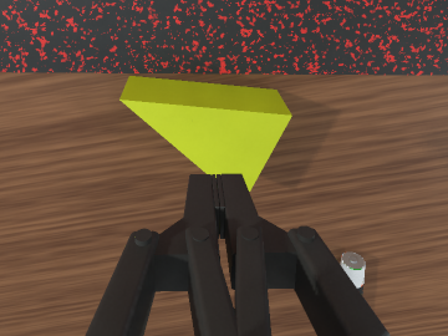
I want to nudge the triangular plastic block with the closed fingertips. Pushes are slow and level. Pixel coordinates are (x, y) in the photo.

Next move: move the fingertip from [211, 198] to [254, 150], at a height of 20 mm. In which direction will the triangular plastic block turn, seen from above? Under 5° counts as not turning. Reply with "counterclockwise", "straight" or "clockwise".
counterclockwise
